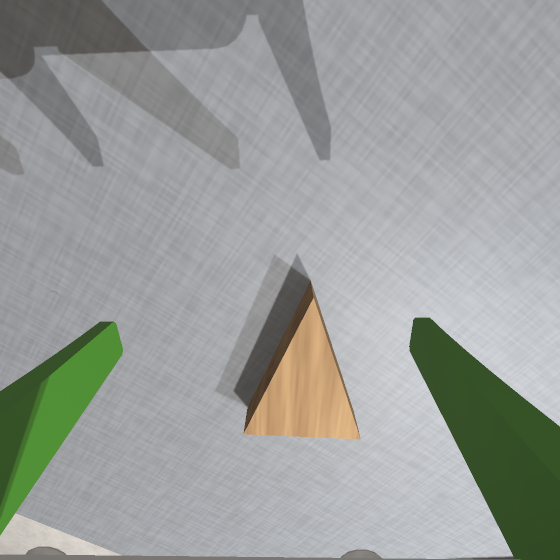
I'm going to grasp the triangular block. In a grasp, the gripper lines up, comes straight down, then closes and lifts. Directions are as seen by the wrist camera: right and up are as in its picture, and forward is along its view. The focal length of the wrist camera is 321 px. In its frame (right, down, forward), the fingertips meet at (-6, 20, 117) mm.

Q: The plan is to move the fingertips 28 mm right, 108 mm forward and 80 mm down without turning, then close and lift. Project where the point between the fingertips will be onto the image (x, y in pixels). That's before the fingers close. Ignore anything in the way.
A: (310, 423)

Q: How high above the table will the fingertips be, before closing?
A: 10 mm

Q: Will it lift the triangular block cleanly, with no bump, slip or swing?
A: Yes
